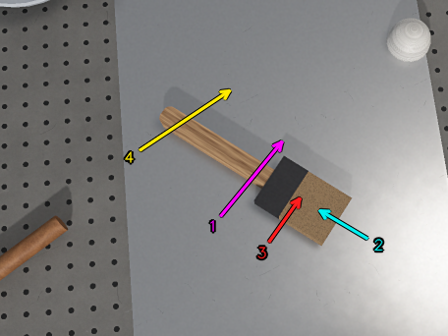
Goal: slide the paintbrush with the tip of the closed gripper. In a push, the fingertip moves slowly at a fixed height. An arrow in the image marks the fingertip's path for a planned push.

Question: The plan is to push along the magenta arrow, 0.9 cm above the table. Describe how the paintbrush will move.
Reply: It slides, and turns clockwise by about 35° (seen from above).

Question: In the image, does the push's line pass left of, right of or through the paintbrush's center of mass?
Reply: Left of it

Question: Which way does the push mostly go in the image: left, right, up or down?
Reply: up

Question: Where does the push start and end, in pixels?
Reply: From (221, 215) to (281, 142)
